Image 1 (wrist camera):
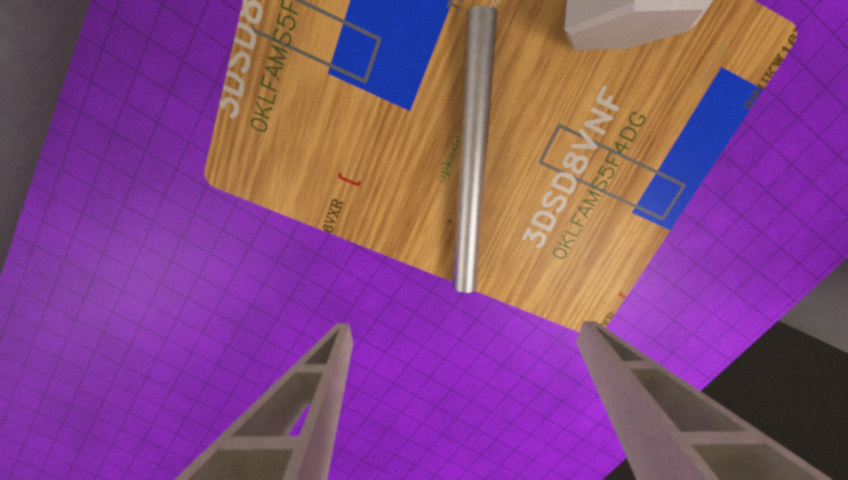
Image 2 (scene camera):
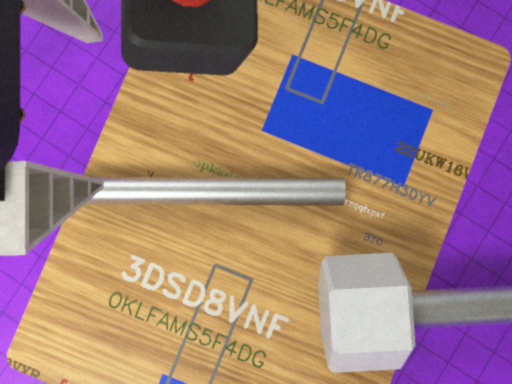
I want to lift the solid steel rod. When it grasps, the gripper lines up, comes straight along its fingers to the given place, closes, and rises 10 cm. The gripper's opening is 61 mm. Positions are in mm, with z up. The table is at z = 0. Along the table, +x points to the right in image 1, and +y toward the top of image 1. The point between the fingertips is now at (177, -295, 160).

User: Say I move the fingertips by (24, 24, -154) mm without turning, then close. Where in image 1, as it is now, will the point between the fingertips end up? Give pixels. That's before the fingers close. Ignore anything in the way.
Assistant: (470, 185)

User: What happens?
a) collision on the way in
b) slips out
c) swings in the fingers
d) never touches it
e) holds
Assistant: e

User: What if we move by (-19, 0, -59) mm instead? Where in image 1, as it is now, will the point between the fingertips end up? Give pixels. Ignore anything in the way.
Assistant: (406, 259)

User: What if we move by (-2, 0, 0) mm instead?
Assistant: (457, 332)

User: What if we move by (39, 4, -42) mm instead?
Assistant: (549, 262)

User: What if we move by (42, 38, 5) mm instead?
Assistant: (665, 192)

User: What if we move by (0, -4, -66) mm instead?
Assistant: (446, 261)

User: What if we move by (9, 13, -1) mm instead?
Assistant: (500, 286)

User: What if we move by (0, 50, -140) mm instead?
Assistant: (439, 146)

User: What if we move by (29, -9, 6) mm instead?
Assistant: (577, 373)
